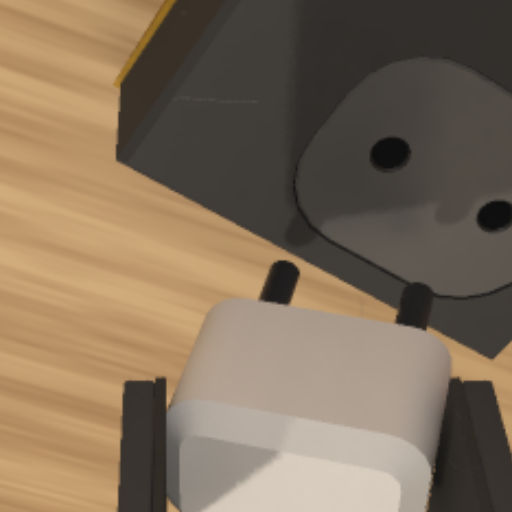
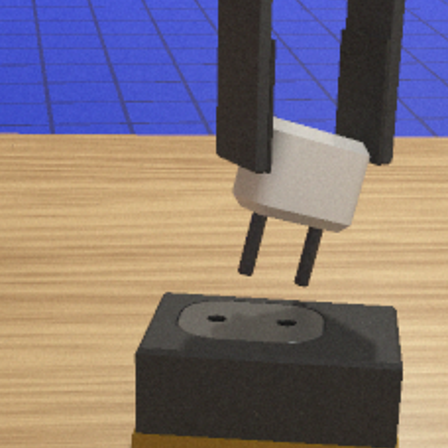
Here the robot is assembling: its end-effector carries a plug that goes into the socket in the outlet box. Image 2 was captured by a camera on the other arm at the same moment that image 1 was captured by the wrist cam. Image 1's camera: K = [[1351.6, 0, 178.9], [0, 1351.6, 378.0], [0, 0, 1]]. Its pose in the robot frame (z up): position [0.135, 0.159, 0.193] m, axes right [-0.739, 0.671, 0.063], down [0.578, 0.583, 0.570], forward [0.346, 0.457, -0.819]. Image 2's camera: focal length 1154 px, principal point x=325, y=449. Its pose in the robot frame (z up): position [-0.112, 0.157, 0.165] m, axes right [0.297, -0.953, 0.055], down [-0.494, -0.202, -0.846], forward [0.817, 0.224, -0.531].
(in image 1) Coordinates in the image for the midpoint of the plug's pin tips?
x=351, y=281
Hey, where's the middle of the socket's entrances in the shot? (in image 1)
x=444, y=186
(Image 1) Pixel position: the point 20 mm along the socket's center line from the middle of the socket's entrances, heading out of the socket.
x=467, y=271
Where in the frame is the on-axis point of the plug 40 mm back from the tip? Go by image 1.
x=291, y=481
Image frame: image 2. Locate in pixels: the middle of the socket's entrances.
x=251, y=320
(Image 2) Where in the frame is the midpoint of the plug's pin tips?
x=273, y=280
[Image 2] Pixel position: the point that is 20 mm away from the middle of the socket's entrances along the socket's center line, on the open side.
x=253, y=248
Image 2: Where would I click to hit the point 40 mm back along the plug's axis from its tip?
x=310, y=139
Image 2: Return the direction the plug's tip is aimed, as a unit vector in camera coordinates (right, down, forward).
[-0.27, 0.93, 0.25]
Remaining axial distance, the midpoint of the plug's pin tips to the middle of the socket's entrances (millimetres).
6.7 mm
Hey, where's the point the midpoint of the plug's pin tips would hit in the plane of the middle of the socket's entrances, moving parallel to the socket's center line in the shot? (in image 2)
x=272, y=302
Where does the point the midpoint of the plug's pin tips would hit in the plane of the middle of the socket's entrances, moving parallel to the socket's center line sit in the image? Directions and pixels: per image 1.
x=346, y=253
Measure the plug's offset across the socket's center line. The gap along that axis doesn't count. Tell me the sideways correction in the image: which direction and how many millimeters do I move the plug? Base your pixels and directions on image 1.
Right, 15.3 mm
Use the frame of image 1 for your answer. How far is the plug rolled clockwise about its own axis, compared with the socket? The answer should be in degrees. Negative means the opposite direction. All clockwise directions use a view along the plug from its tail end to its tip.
-32.1
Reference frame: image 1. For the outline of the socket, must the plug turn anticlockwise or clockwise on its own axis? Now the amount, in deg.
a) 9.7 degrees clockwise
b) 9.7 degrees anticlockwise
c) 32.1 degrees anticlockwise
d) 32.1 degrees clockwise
d
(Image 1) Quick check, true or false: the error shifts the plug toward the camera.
False
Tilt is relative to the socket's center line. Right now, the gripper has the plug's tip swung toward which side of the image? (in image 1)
Right
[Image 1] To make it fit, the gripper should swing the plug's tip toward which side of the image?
Left
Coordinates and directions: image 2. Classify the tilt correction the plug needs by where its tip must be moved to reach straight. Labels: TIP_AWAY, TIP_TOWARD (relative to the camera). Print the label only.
TIP_AWAY
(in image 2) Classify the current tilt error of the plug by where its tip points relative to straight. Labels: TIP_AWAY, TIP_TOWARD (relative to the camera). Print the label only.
TIP_TOWARD
